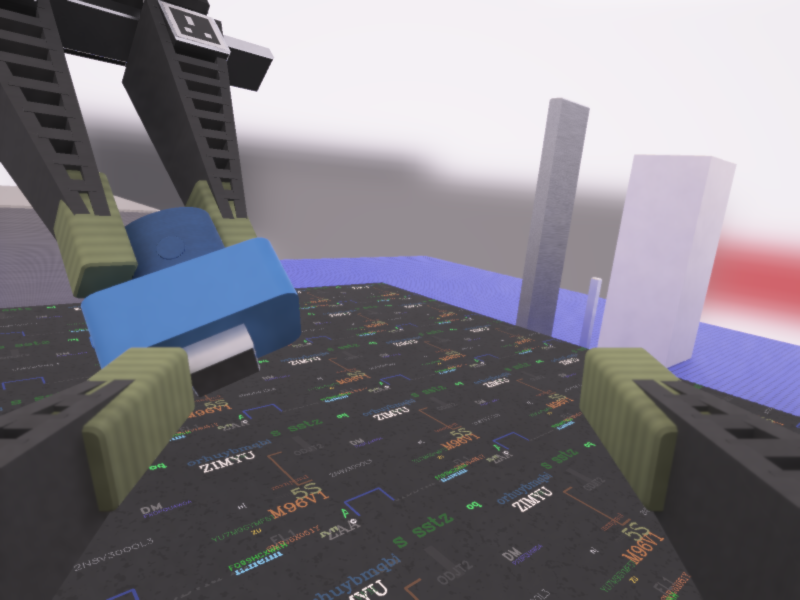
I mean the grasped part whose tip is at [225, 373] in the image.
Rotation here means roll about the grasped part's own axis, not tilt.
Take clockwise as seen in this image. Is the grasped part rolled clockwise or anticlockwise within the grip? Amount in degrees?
29 degrees anticlockwise
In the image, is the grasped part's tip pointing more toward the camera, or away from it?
Toward
